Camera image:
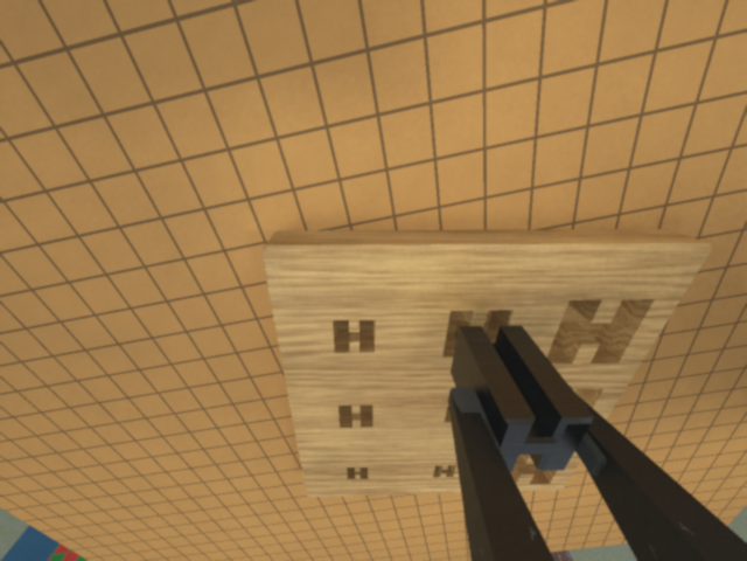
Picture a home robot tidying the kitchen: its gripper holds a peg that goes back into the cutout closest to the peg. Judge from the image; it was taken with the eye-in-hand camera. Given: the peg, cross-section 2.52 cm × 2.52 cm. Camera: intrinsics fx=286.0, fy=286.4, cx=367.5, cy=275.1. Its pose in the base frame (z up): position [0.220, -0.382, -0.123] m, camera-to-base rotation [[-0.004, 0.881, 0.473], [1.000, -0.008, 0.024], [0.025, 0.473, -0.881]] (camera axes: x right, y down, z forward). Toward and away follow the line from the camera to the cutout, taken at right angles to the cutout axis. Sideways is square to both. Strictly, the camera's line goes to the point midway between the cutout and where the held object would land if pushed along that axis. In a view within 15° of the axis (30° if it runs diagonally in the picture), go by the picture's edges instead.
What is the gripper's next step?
It's lined up and straight, so guide it straight in.

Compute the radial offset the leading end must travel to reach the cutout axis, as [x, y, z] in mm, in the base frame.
[0.3, 0.1, 0.0]

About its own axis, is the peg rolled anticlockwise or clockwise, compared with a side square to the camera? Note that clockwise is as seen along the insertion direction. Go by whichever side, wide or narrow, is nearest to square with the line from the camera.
clockwise

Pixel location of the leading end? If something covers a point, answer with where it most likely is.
(483, 347)

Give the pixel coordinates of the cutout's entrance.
(476, 335)

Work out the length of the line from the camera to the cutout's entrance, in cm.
14.1 cm

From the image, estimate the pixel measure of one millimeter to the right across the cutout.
2.3

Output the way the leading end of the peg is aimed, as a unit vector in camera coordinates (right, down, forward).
[-0.02, -0.47, 0.88]

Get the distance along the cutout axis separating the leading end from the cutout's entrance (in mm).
8.3

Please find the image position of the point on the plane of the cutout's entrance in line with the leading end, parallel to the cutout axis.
(476, 334)
